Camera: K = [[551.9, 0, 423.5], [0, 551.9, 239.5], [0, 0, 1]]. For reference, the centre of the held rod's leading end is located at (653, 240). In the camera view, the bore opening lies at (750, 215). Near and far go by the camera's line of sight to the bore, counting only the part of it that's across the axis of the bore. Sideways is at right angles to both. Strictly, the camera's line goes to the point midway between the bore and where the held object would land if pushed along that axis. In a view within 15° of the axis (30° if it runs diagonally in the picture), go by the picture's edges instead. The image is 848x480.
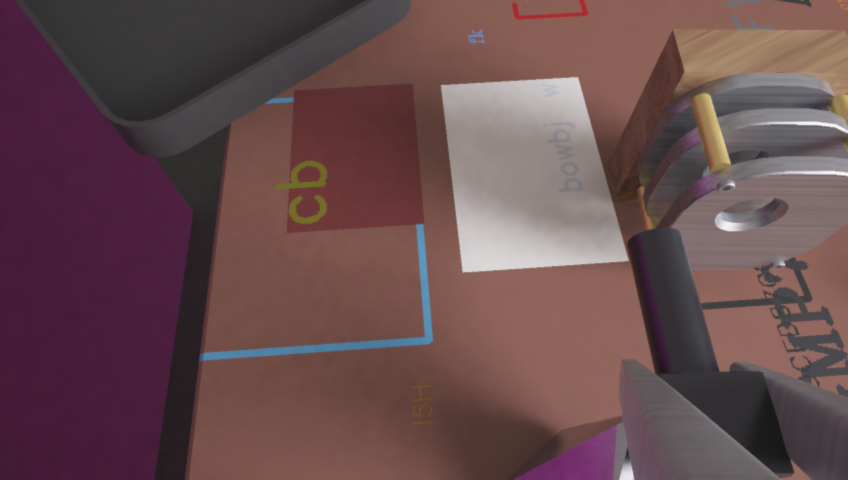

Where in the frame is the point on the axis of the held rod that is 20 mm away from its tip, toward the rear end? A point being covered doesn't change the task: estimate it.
(671, 309)
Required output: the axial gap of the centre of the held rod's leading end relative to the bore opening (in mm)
8.1 mm
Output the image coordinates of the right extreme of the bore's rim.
(781, 208)
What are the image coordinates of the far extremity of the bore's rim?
(751, 226)
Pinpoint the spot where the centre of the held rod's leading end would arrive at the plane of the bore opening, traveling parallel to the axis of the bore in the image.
(648, 215)
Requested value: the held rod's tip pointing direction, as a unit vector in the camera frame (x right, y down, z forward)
[-0.02, -0.87, 0.48]
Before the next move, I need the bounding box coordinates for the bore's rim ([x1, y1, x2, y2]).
[721, 201, 781, 228]
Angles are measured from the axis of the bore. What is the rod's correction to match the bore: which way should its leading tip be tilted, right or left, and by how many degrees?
Right, 2 degrees
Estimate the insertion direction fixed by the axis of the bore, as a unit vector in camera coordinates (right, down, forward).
[0.02, -0.88, 0.47]
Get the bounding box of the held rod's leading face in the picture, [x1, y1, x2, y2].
[626, 227, 681, 252]
